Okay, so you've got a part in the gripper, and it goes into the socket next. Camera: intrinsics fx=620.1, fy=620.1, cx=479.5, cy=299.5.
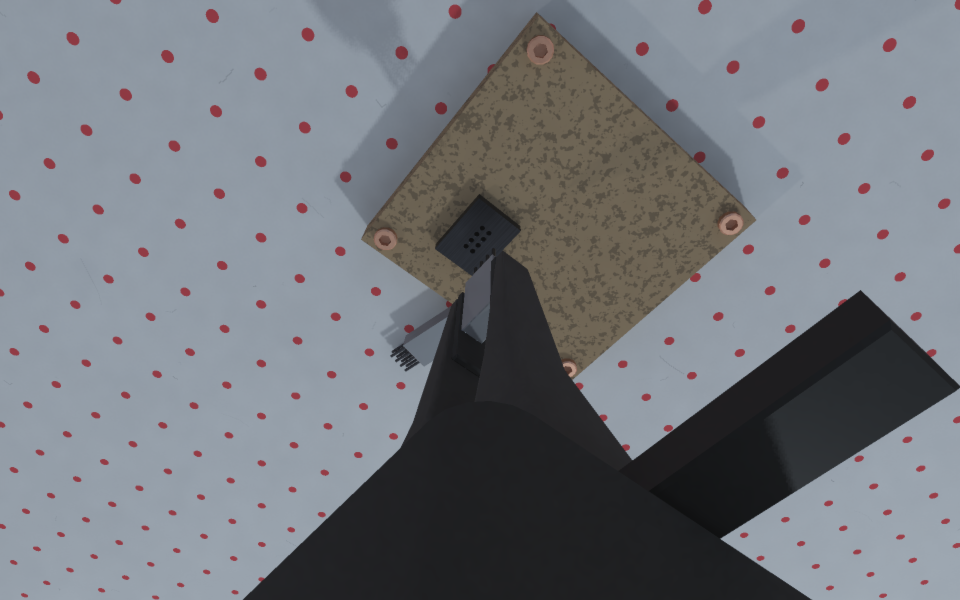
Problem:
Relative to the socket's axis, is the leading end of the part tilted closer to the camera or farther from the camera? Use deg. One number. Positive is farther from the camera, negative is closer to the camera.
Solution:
-1
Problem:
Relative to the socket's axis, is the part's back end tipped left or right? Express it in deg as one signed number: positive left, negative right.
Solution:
0
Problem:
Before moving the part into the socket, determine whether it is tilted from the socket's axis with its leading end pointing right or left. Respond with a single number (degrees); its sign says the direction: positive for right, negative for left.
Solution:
0
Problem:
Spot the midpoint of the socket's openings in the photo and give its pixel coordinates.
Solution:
(477, 240)
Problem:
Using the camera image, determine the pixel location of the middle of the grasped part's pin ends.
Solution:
(488, 261)
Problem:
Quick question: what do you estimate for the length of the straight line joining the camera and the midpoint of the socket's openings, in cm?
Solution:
18.4 cm
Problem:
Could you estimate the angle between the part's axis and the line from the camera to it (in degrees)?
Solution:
28°
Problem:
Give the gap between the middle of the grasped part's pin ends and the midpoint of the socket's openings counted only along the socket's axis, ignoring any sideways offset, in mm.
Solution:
14.7 mm
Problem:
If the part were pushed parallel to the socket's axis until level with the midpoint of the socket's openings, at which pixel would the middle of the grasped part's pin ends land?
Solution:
(489, 239)
